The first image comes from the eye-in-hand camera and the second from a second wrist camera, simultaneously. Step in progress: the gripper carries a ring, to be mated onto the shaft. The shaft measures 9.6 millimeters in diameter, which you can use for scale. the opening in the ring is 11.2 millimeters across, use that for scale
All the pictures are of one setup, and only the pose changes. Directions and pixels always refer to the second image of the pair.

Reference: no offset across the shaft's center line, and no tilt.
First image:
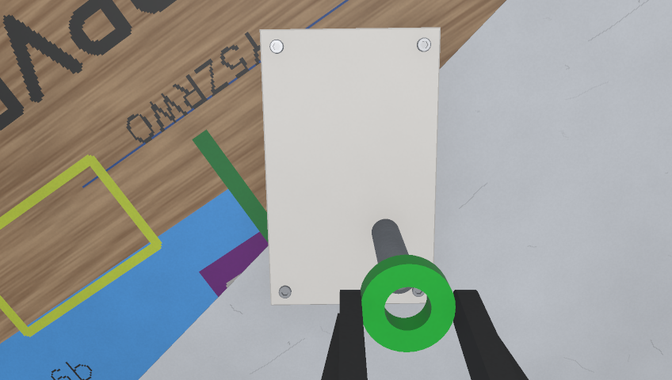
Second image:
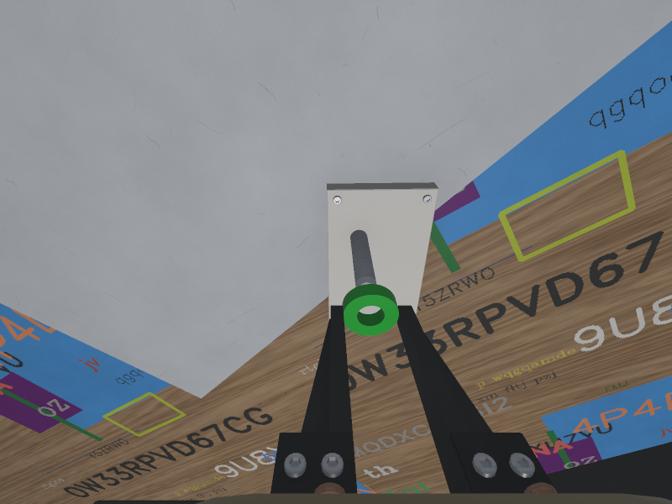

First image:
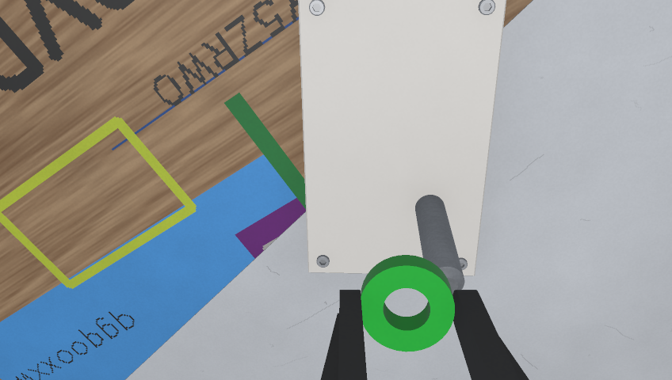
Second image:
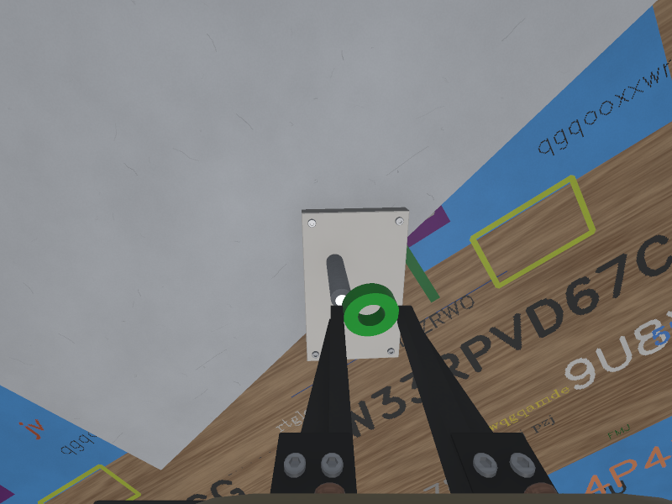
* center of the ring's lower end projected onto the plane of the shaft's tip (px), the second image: x=366, y=299
